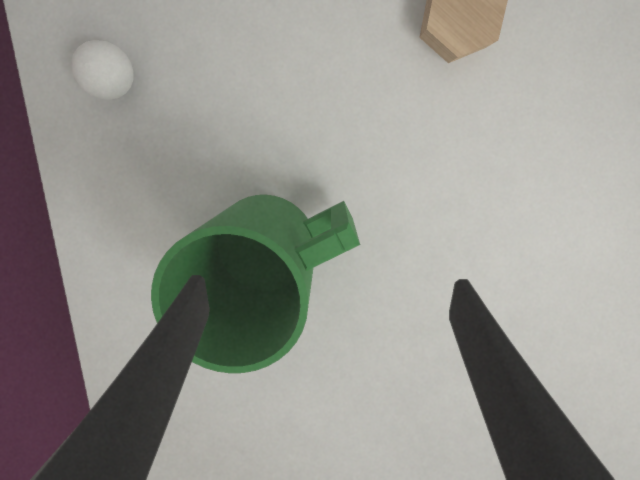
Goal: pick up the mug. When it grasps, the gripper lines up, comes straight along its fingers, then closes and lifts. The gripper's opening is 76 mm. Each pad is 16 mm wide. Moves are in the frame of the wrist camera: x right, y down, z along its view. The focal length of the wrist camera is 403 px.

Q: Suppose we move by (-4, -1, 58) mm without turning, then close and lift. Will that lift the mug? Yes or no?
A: Yes

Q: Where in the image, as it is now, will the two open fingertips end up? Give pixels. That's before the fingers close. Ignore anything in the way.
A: (233, 275) and (400, 278)

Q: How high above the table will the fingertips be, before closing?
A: 92 mm

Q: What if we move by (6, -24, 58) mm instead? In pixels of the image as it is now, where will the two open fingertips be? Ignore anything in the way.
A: (254, 223) and (421, 225)

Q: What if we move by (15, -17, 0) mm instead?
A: (256, 241) and (501, 244)

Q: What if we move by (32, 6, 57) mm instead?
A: (313, 290) and (482, 293)

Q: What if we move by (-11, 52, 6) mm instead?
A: (178, 450) and (411, 456)
